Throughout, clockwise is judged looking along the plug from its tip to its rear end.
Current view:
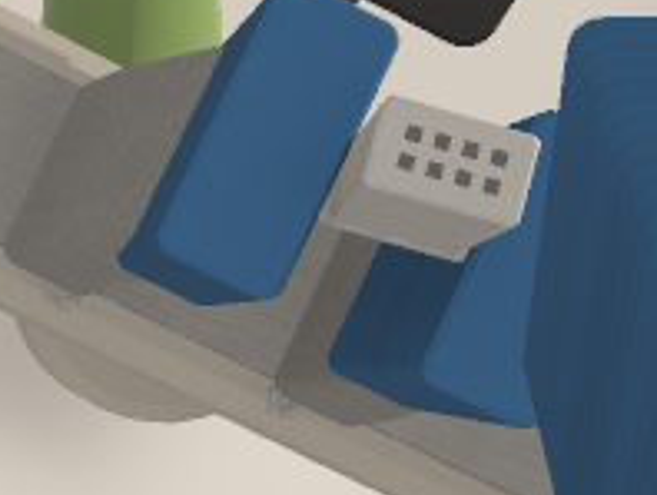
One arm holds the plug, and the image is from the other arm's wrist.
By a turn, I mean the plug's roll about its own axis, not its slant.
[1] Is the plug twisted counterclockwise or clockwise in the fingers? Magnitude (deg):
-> Counterclockwise, 9.8°
